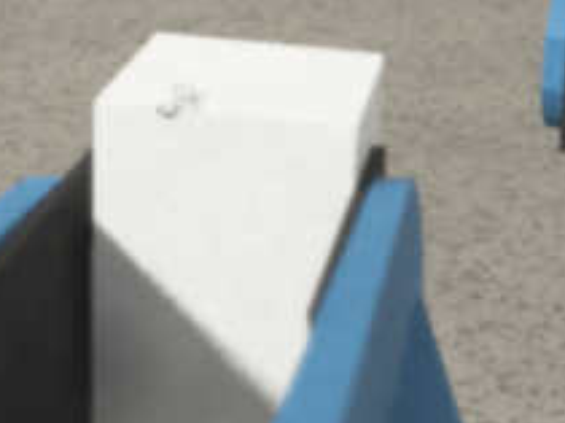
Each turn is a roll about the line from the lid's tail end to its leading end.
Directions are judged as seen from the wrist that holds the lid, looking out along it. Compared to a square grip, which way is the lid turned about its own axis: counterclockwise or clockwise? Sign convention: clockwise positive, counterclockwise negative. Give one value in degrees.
+5

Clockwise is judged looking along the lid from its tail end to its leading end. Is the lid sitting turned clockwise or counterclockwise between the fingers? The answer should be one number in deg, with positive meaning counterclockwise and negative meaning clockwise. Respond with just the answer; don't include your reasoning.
-5

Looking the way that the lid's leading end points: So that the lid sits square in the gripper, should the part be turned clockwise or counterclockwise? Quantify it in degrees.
5° counterclockwise
